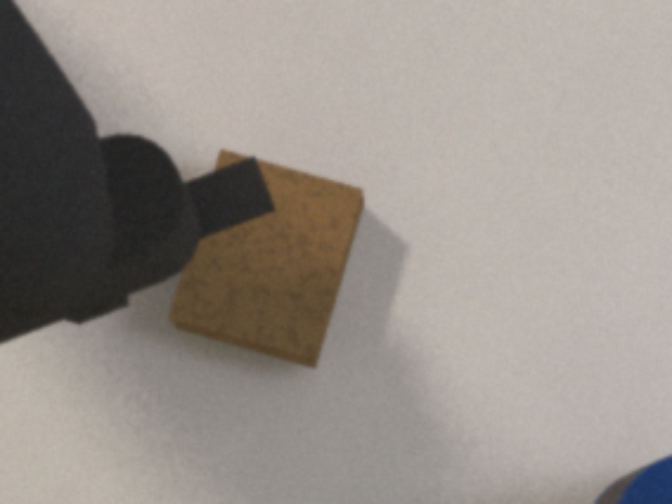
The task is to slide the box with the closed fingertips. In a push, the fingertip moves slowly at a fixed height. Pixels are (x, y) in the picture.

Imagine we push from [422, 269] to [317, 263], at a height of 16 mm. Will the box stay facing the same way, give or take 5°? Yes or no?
Yes
